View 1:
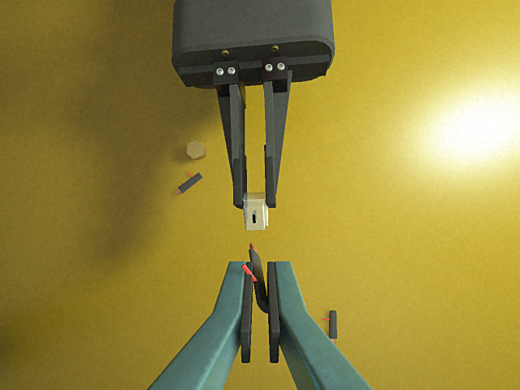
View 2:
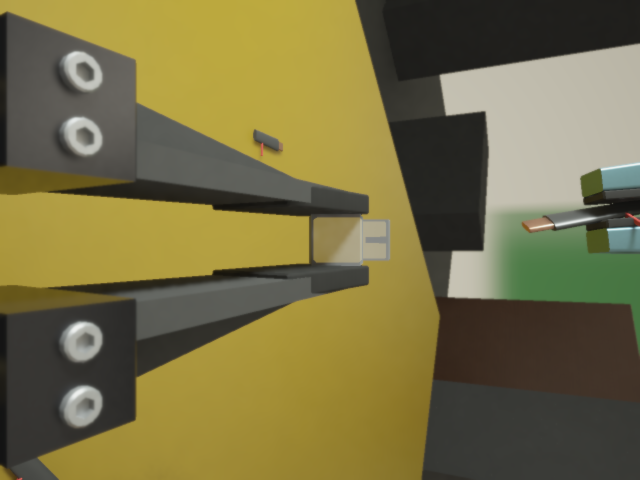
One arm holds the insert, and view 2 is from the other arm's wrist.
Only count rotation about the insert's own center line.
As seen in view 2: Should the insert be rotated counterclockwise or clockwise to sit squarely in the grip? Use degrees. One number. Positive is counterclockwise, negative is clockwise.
31
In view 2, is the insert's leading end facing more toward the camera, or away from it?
toward
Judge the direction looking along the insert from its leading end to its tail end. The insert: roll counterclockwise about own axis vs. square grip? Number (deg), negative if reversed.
-31
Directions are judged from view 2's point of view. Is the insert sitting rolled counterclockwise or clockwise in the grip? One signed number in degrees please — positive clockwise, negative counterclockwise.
31
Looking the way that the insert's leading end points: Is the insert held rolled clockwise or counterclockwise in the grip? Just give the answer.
counterclockwise
